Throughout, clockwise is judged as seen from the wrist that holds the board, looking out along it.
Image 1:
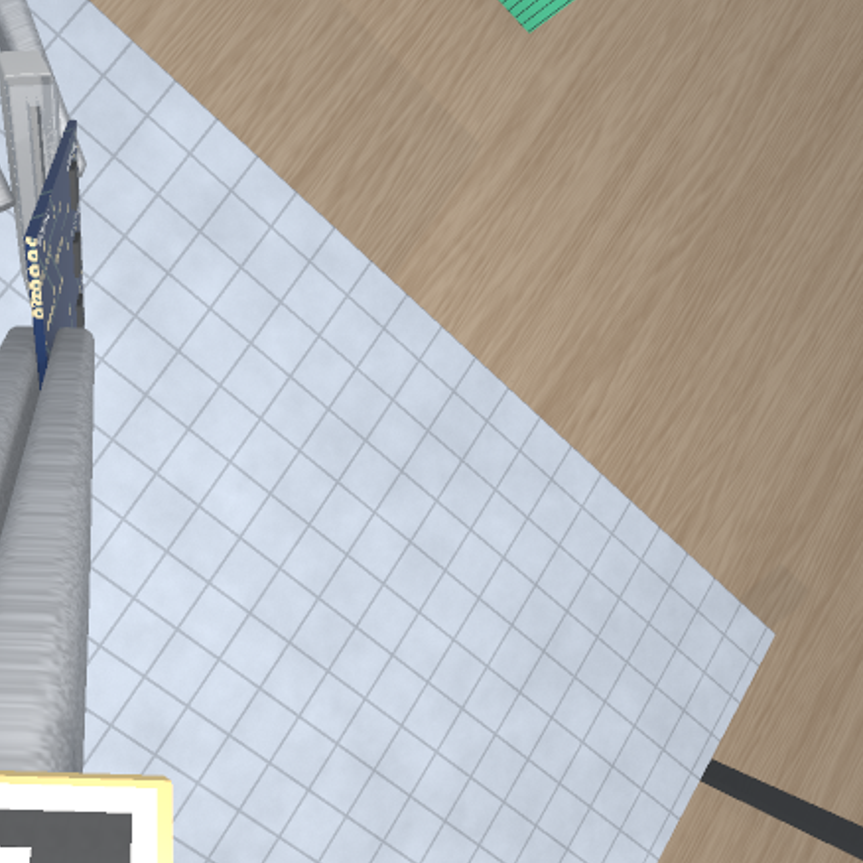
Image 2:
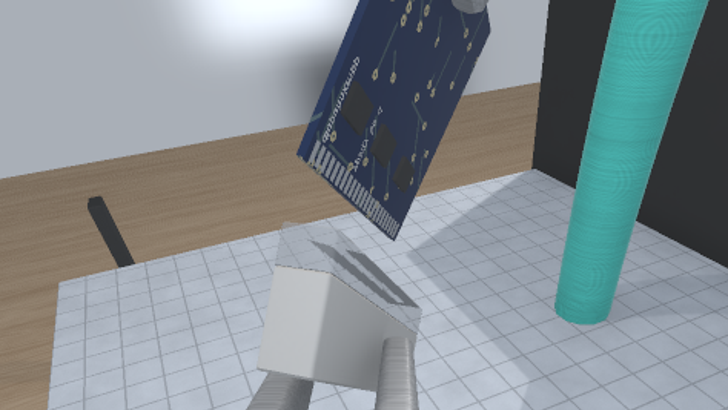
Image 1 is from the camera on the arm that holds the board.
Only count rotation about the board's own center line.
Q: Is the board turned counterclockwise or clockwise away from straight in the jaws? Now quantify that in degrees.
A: 0.0°
